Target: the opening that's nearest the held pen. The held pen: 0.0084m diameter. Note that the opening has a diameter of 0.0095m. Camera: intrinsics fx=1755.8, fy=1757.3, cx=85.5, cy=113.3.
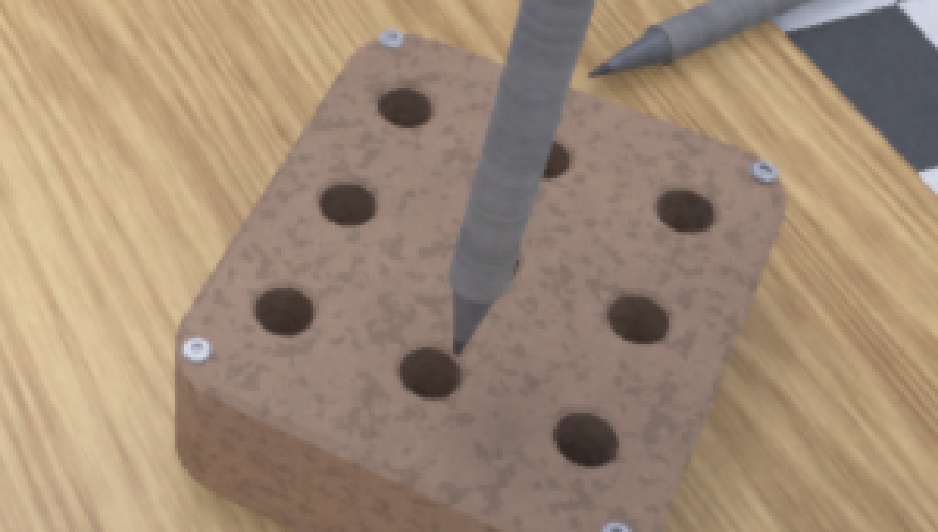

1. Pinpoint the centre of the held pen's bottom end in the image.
[456, 353]
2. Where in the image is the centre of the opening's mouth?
[430, 370]
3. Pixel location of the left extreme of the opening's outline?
[400, 363]
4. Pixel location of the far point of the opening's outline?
[436, 345]
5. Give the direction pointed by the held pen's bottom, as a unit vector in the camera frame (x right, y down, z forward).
[-0.03, 0.71, 0.71]
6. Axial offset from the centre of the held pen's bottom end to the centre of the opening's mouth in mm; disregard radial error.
11 mm
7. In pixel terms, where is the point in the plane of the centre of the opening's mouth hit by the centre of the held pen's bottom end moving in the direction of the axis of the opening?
[447, 395]
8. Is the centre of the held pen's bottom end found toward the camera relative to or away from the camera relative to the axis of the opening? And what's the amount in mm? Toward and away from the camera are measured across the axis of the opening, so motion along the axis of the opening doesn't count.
4 mm toward
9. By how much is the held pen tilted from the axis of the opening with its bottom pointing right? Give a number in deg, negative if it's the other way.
-2
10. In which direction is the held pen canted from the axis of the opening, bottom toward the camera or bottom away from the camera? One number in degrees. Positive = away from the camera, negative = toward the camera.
-4
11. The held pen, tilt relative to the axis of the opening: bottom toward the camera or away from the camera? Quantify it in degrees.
4° toward
